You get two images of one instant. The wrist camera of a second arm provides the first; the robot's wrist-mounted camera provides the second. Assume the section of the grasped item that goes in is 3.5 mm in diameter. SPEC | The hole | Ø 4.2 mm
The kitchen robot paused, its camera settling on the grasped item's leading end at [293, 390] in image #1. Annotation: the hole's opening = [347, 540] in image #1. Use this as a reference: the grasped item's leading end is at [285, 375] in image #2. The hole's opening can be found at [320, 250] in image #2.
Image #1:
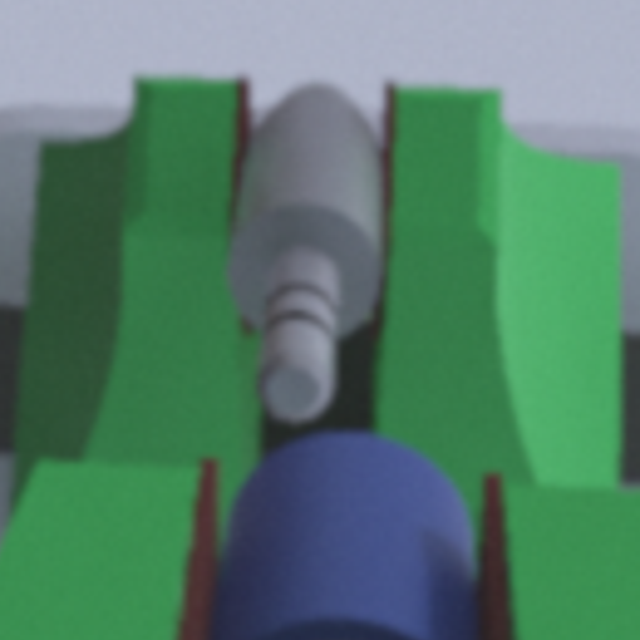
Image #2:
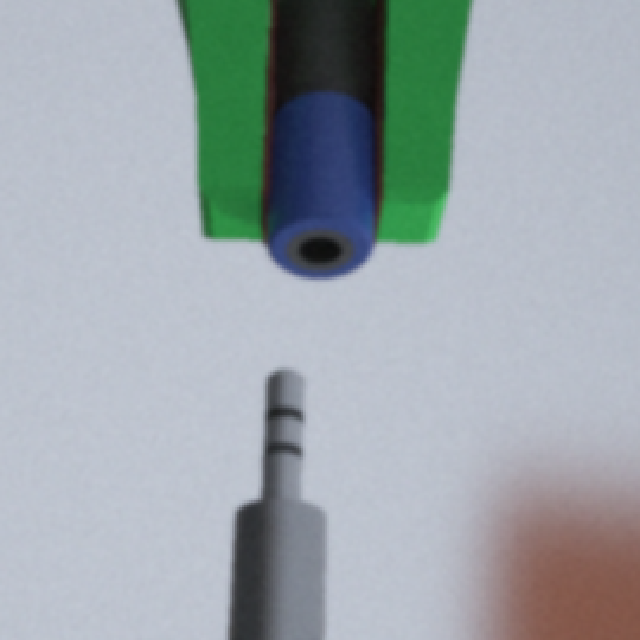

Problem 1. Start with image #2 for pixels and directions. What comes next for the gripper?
Move the grasped item 2.8 mm right. Then push it straight in.
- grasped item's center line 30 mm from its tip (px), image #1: [313, 168]
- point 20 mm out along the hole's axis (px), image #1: [356, 343]
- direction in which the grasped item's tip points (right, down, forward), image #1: [-0.07, 0.34, -0.94]
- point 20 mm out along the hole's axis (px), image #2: [316, 435]
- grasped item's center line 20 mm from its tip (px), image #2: [278, 583]
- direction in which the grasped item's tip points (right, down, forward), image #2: [0.07, -0.90, 0.43]
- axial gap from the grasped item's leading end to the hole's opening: 13.8 mm
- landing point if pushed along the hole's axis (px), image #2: [290, 251]
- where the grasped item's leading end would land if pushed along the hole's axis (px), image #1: [279, 533]
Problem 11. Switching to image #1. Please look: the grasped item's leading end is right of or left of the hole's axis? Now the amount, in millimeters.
left, 2.8 mm
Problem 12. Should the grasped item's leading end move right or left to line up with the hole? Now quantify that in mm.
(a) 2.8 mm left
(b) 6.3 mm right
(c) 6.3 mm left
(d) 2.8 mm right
d
